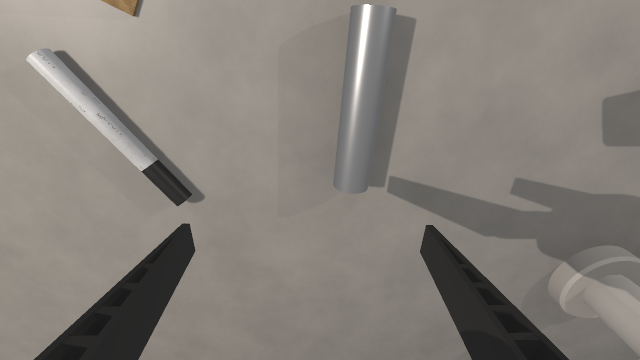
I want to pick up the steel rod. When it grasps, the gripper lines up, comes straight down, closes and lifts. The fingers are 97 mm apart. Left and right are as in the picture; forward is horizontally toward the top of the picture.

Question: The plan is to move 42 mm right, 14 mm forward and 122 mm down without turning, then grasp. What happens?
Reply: It's held firmly, and lifts cleanly.

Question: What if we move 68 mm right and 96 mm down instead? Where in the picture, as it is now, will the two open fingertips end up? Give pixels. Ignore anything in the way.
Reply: [336, 154] and [466, 156]
